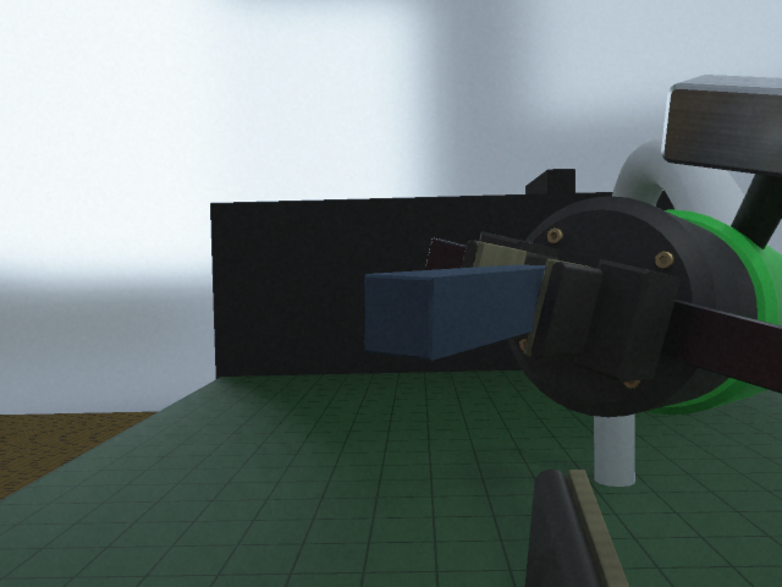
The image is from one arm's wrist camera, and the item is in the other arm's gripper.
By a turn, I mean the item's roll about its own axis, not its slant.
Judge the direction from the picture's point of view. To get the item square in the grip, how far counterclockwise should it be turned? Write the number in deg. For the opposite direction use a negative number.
-11
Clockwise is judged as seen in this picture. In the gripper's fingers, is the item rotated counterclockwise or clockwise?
counterclockwise
